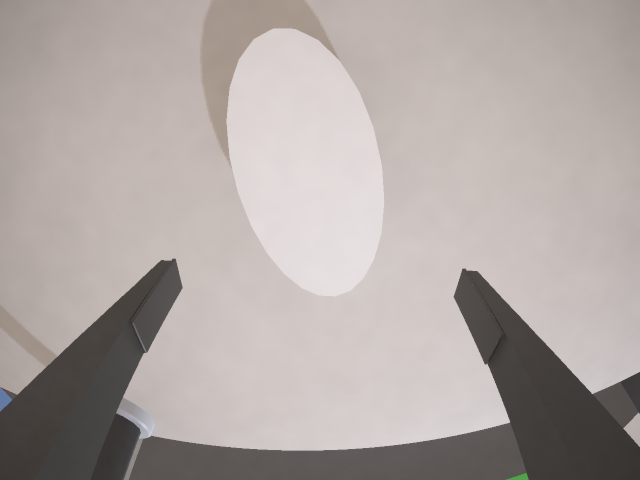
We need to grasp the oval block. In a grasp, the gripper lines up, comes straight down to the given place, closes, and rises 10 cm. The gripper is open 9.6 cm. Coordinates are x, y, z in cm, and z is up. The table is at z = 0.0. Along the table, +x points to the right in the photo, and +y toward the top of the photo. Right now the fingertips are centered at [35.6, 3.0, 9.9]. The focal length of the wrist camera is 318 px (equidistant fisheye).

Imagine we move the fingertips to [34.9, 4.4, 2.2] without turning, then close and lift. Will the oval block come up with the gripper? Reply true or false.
true
